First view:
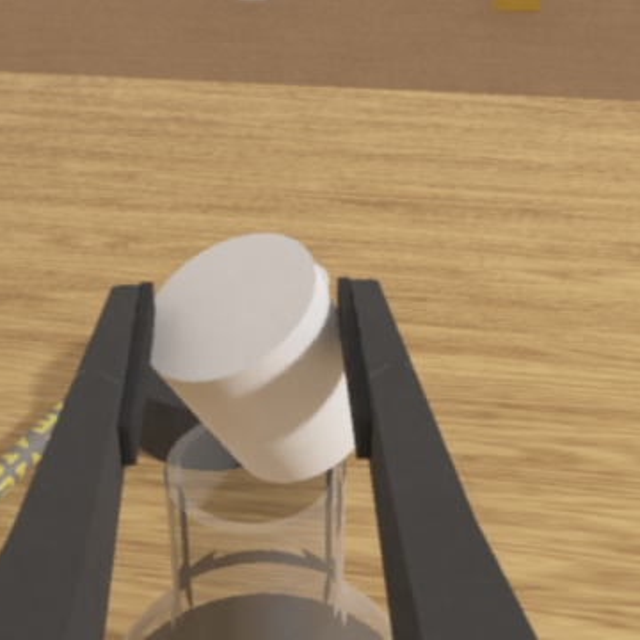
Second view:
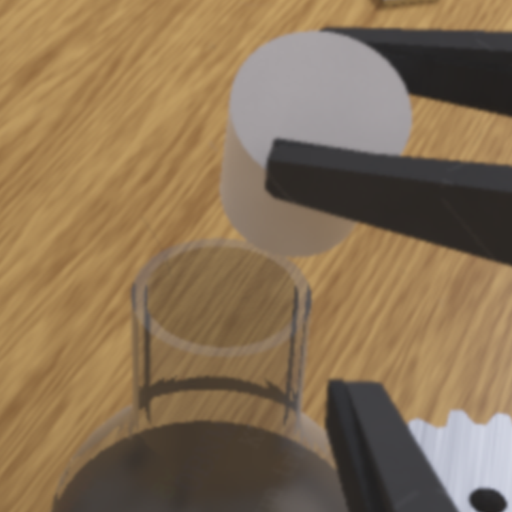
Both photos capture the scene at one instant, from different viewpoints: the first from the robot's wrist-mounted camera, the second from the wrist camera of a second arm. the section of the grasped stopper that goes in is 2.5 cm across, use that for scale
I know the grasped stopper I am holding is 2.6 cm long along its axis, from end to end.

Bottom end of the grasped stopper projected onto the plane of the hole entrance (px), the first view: (302,505)
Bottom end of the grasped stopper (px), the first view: (302,415)
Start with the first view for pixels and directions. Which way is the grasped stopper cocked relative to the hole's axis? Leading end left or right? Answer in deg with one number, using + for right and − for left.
23
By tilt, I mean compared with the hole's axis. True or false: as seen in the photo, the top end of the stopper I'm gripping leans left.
True
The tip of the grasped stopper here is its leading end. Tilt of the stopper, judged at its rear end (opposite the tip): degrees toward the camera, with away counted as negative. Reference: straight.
12°
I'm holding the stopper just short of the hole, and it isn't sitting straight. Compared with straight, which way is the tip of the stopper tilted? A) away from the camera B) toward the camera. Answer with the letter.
A
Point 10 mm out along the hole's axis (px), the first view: (253,420)
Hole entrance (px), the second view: (221,294)
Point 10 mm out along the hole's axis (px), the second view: (223,248)
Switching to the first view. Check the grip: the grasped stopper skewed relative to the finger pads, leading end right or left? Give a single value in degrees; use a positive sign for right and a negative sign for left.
23
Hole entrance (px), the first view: (254,467)
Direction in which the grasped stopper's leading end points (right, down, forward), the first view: [0.40, 0.70, 0.60]
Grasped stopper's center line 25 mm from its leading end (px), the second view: (319,113)
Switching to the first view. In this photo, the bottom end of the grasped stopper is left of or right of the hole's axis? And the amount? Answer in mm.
Right, 7.7 mm
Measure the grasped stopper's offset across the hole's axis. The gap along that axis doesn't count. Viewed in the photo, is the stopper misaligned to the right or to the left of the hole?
Right
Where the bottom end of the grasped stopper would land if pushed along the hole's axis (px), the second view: (284,276)
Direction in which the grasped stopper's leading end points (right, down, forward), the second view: [-0.06, 0.39, 0.92]
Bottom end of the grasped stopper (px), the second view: (291,192)
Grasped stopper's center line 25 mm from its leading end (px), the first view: (231,309)
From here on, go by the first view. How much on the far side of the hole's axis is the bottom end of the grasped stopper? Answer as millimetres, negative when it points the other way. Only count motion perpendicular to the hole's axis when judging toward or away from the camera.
-9.1
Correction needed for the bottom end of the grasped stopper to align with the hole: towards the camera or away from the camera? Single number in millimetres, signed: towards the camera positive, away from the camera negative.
-9.1
